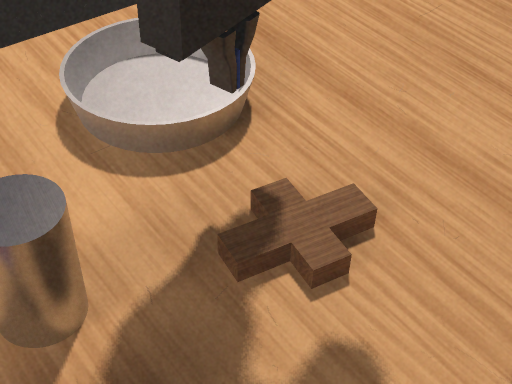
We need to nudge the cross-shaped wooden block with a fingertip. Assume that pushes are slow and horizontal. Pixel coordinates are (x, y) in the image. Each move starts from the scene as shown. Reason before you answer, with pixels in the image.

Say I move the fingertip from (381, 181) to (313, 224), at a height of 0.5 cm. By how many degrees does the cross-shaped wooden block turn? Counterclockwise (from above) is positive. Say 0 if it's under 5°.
Center of mass: (298, 230)
The line of the push goes through the center of mass.
That leaves almost no lever to turn it.
Answer: 0

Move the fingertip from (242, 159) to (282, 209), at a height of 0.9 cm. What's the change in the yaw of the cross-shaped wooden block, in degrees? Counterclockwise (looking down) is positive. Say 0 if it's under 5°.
Center of mass: (298, 230)
Looking along the push, its line passes 0.1 cm left of the center of mass.
That leaves almost no lever to turn it.
Answer: 0

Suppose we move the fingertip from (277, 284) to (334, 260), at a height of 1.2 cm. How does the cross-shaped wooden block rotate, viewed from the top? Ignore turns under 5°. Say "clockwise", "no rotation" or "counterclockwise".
Center of mass: (298, 230)
Looking along the push, its line passes 3.4 cm right of the center of mass.
Pushing on the right turns it counterclockwise.
Answer: counterclockwise

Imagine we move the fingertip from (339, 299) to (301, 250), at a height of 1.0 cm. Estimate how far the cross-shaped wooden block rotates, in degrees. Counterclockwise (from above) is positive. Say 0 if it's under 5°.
Center of mass: (298, 230)
Looking along the push, its line passes 0.8 cm left of the center of mass.
Pushing on the left turns it clockwise.
Answer: -8

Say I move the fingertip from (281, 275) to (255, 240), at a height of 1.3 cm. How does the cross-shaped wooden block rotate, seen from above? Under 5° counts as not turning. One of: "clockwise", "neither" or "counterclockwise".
Center of mass: (298, 230)
Looking along the push, its line passes 3.0 cm left of the center of mass.
Pushing on the left turns it clockwise.
Answer: clockwise

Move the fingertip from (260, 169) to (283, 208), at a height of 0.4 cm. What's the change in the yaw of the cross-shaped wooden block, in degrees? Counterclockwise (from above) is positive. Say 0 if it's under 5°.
Center of mass: (298, 230)
Looking along the push, its line passes 0.1 cm left of the center of mass.
That leaves almost no lever to turn it.
Answer: 0

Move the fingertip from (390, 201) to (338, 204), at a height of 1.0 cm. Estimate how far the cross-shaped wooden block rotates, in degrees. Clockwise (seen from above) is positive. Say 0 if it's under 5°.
Center of mass: (298, 230)
Looking along the push, its line passes 2.0 cm right of the center of mass.
Pushing on the right turns it counterclockwise.
Answer: -13

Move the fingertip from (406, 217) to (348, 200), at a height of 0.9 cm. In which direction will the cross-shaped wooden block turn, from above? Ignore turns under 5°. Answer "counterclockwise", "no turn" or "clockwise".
Center of mass: (298, 230)
Looking along the push, its line passes 3.9 cm right of the center of mass.
Pushing on the right turns it counterclockwise.
Answer: counterclockwise
